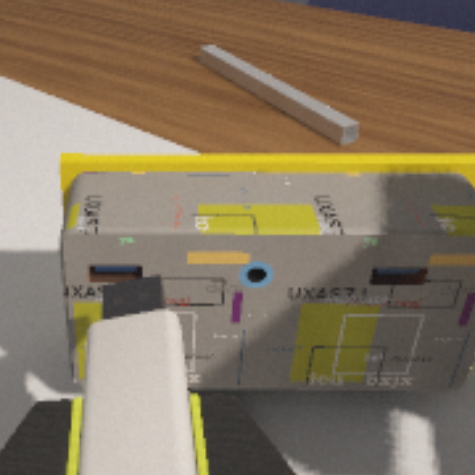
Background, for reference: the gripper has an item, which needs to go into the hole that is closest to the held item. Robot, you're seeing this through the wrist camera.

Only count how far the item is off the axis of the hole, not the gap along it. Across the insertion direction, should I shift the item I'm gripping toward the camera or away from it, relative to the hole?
I should shift it away from the camera.
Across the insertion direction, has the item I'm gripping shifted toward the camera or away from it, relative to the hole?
It has shifted toward the camera.
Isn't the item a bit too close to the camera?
Yes
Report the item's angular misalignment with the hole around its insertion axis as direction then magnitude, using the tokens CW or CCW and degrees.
CCW 12
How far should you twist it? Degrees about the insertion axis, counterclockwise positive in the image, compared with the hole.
-12
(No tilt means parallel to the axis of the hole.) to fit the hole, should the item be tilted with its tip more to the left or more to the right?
right
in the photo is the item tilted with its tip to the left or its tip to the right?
left
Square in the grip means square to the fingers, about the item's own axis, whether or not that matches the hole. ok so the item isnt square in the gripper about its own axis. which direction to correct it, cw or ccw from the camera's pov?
cw
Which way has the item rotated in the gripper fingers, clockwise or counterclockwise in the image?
Counterclockwise
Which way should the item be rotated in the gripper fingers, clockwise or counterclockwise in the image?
Clockwise
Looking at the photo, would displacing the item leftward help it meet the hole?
Yes
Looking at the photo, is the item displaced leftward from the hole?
No
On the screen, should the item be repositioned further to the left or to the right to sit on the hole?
It should be repositioned further to the left.
